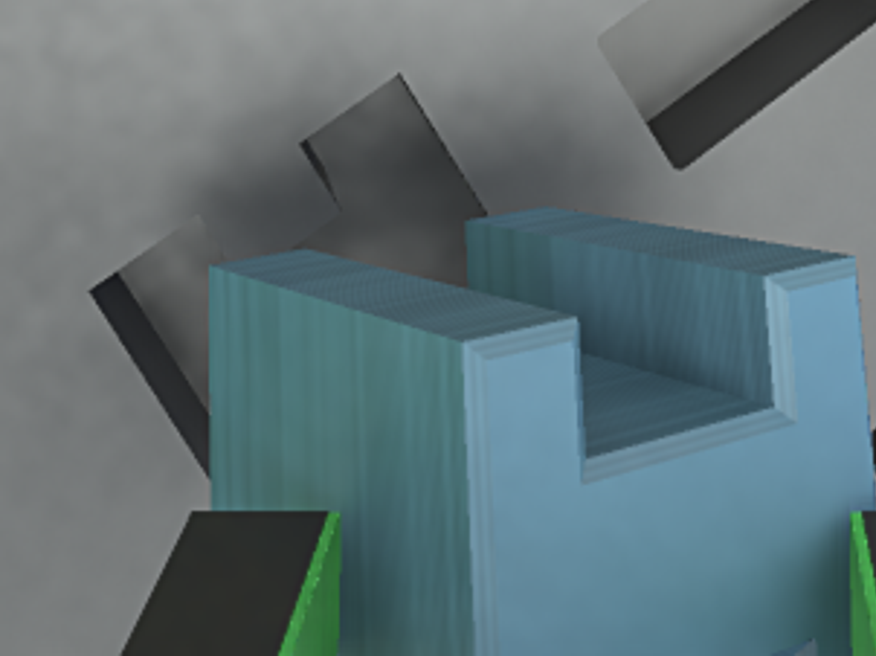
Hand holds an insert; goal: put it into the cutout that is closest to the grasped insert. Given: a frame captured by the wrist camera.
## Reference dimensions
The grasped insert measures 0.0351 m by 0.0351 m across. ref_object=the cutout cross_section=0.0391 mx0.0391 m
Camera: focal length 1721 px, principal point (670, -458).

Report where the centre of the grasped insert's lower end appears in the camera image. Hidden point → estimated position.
(388, 432)

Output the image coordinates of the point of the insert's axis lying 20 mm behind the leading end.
(493, 476)

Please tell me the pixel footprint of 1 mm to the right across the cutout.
9.5

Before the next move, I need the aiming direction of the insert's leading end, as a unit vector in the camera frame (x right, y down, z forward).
[-0.57, 0.22, 0.79]

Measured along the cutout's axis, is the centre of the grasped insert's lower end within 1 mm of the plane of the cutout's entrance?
No

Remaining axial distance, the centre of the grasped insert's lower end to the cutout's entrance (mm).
33 mm

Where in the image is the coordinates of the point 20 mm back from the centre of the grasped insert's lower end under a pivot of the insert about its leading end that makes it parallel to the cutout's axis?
(419, 525)

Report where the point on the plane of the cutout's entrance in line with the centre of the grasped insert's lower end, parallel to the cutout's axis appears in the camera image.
(350, 319)

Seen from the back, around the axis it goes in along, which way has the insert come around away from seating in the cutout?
Clockwise

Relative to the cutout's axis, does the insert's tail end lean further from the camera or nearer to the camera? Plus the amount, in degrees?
1° nearer

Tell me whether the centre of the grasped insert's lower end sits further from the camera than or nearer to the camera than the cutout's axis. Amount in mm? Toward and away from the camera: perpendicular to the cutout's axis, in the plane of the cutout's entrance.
0 mm

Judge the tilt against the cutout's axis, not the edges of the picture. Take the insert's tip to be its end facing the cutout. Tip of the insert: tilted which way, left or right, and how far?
20° to the left

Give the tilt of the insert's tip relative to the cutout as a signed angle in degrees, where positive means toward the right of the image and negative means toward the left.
-20°

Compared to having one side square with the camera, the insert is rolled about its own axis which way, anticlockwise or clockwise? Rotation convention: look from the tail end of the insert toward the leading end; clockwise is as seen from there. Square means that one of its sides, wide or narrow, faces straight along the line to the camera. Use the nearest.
Anticlockwise
